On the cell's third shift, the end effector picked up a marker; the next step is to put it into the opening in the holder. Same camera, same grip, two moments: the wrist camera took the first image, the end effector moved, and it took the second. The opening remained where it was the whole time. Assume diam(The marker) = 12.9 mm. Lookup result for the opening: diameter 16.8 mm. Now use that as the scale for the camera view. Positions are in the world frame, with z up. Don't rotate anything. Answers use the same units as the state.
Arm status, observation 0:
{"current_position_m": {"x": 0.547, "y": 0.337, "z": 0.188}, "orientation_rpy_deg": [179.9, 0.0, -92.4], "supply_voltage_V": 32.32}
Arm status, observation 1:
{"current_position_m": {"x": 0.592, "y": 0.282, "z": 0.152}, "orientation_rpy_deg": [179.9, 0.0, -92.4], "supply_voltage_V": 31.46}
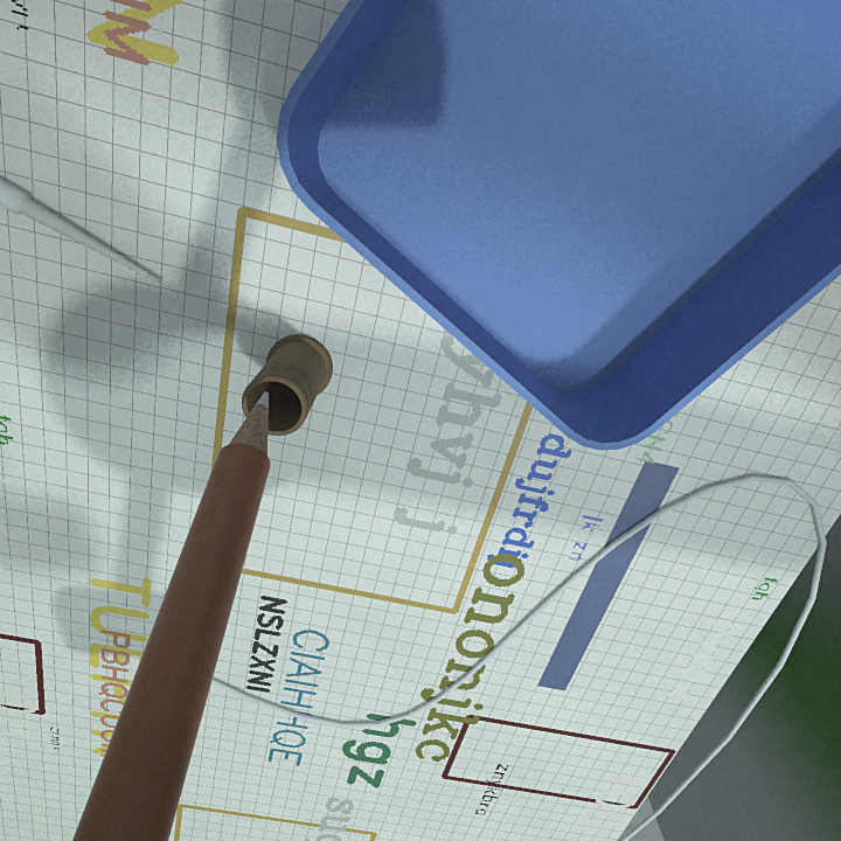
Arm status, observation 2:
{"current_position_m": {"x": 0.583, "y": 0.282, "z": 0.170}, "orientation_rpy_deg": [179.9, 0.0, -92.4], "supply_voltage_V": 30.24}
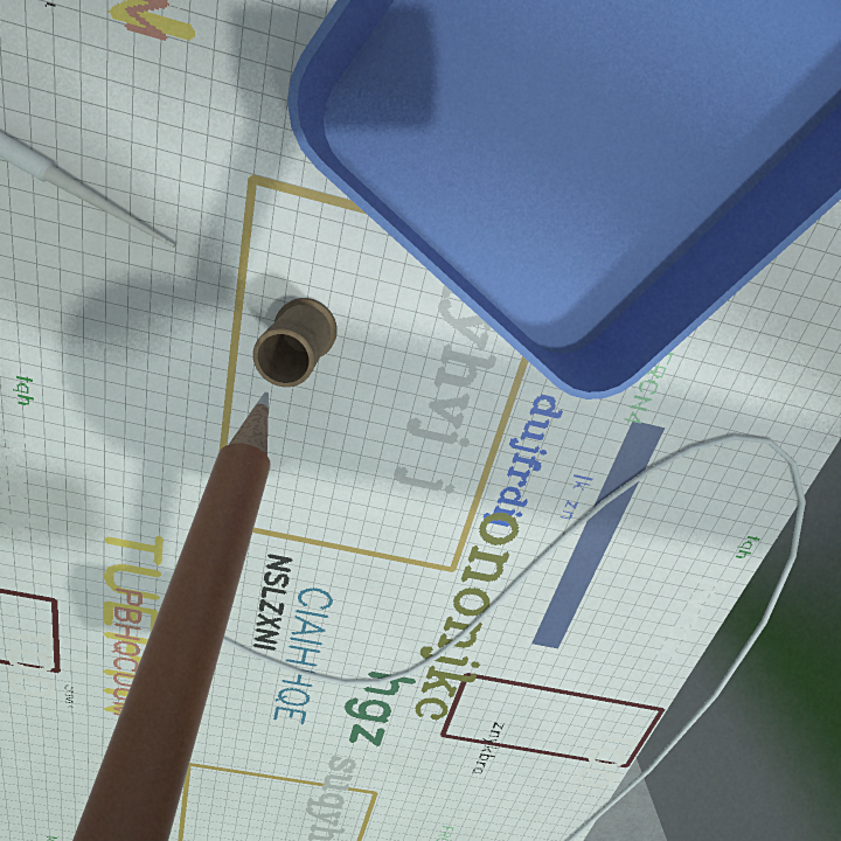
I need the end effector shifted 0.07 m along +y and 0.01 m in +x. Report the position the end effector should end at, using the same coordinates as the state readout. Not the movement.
{"x": 0.593, "y": 0.352, "z": 0.170}
